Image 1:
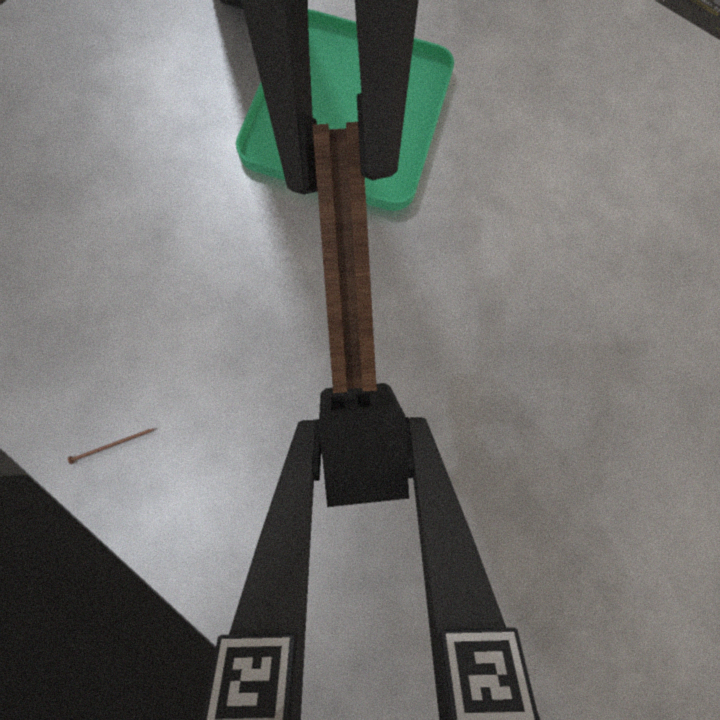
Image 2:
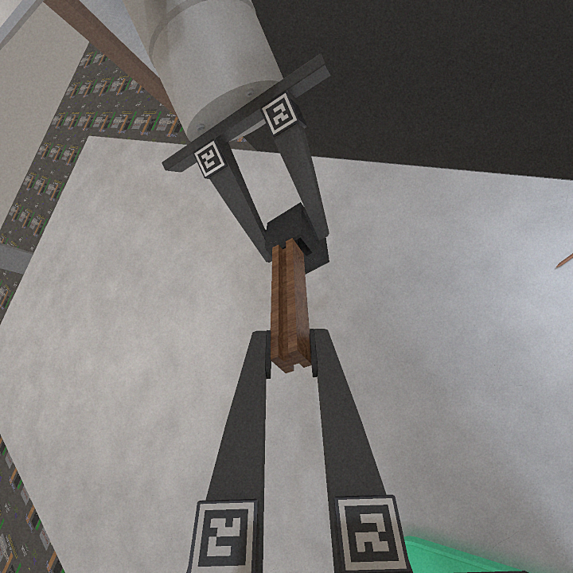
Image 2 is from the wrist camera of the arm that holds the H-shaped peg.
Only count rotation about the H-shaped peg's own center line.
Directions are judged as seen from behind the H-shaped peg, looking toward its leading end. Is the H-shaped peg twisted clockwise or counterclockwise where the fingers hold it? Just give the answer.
Counterclockwise
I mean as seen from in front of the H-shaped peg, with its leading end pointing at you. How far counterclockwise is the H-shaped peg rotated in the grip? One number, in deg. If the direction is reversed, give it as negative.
-29
